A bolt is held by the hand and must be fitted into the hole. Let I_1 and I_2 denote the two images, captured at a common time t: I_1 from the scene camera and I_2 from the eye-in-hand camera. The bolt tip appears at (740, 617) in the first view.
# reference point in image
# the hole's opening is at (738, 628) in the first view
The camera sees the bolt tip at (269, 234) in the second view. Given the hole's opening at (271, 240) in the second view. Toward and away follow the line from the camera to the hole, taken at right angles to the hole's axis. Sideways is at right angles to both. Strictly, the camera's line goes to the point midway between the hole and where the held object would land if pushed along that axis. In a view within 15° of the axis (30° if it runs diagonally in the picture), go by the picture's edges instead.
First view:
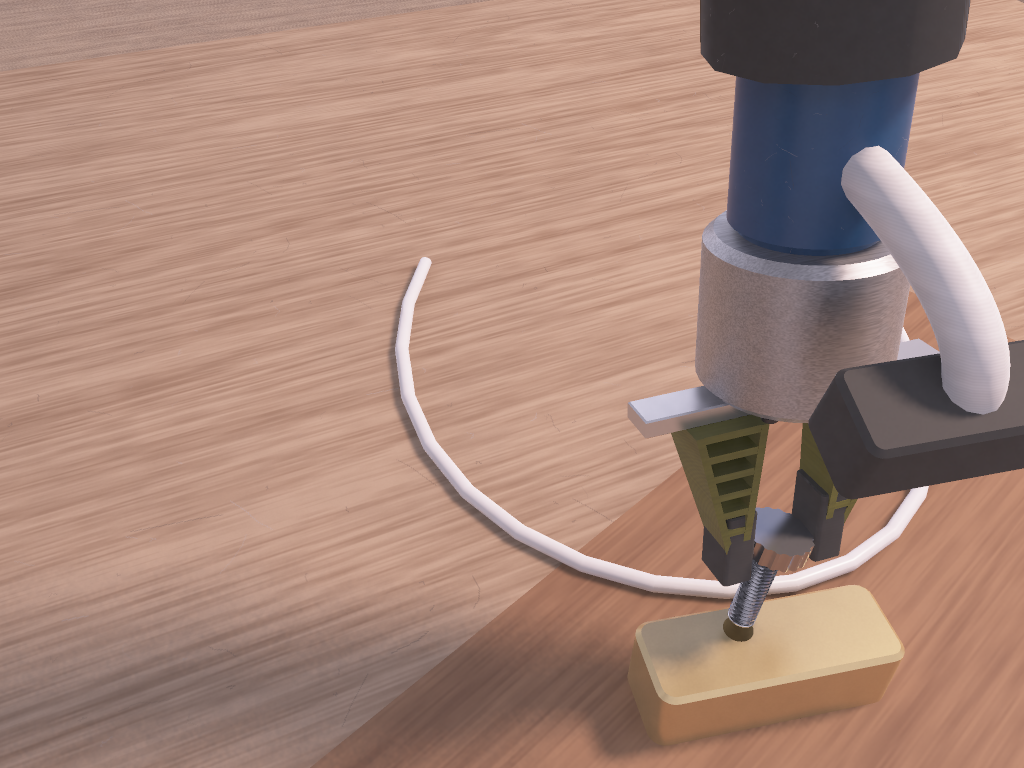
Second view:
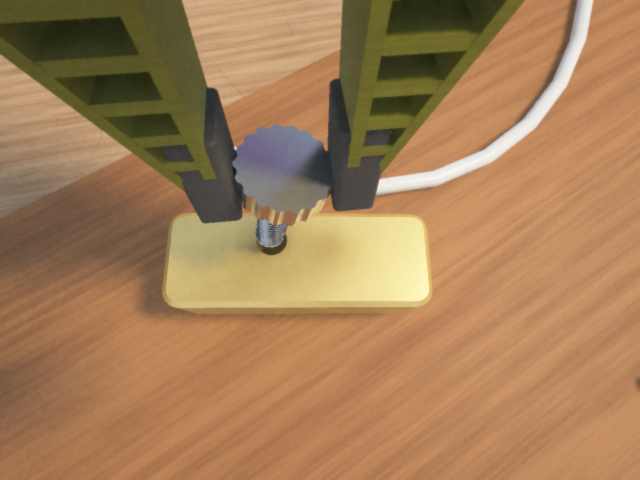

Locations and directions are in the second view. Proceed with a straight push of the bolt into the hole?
Not yet. Tilt the bolt's tail end 12° left and 2° to the near side, pivoting on its tip. Then slide it straight in.
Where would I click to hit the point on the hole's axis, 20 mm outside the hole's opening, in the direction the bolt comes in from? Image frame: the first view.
(748, 594)
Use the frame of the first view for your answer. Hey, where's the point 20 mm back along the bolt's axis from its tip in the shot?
(758, 577)
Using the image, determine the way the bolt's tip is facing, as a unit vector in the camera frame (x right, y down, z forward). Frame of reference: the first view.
[-0.18, 0.82, 0.54]
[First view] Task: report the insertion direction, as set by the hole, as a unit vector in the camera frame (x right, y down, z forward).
[-0.03, 0.75, 0.66]
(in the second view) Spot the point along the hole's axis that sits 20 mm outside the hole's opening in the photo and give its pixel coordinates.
(265, 221)
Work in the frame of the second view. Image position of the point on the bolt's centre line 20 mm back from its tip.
(276, 207)
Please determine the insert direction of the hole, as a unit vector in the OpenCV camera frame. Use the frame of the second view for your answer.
[-0.04, 0.27, 0.96]
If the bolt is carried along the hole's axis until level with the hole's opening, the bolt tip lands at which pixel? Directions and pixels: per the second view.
(271, 238)
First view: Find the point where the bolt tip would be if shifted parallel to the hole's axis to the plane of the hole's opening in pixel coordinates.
(737, 627)
